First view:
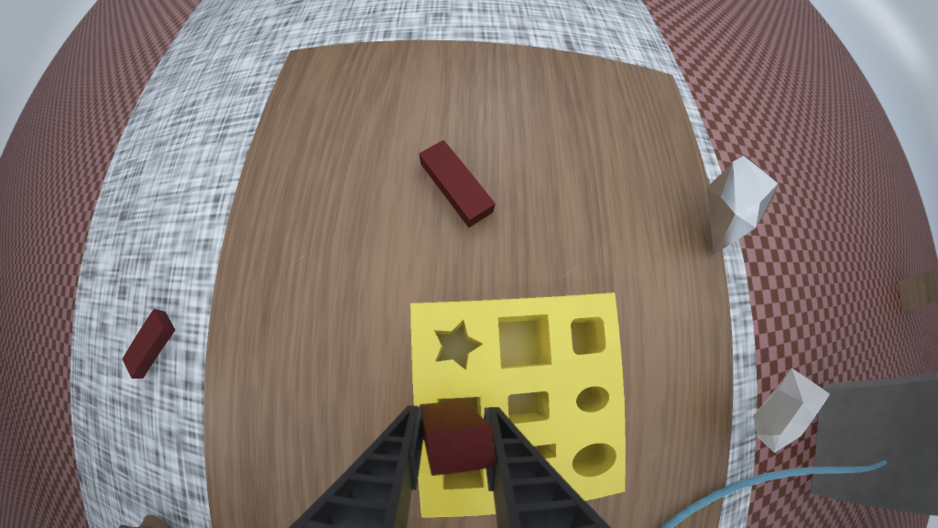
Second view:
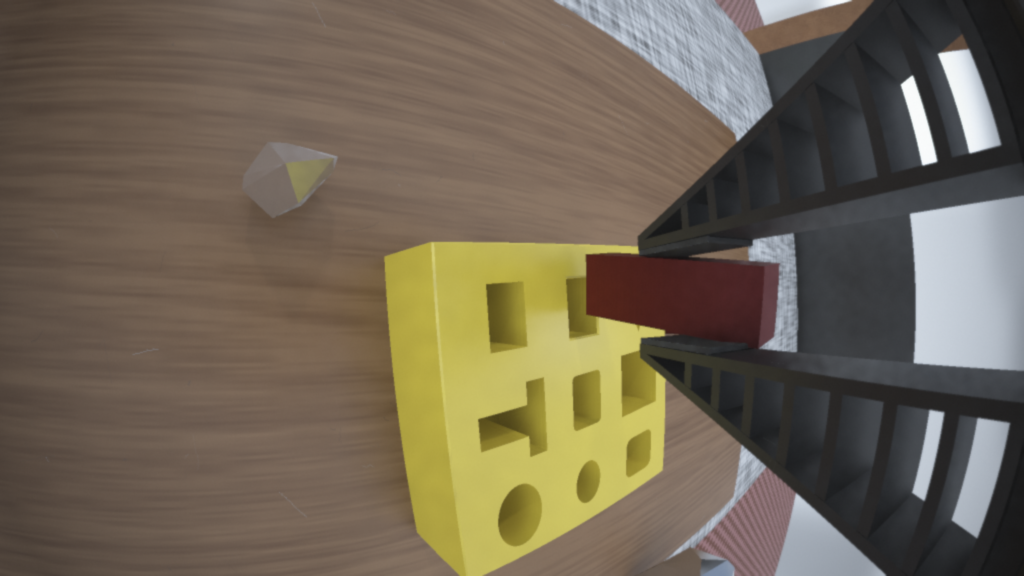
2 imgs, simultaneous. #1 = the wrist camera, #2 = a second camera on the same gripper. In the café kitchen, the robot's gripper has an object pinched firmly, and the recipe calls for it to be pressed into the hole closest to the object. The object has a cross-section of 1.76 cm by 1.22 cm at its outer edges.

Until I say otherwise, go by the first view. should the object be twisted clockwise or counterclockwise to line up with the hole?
clockwise
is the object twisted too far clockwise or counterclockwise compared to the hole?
counterclockwise
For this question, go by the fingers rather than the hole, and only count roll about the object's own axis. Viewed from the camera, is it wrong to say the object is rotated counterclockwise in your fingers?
No
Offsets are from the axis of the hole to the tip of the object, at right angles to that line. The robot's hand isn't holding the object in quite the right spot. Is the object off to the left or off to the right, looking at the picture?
It's off to the left.
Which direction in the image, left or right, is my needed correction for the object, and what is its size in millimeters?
Right, 7 mm
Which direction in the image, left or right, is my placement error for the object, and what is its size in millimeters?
Left, 7 mm
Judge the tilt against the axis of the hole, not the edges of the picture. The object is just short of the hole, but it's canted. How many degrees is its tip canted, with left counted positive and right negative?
+8°
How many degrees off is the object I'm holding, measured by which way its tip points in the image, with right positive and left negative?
-8°
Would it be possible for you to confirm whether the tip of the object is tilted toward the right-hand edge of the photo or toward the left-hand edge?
It is tilted toward the left-hand edge.
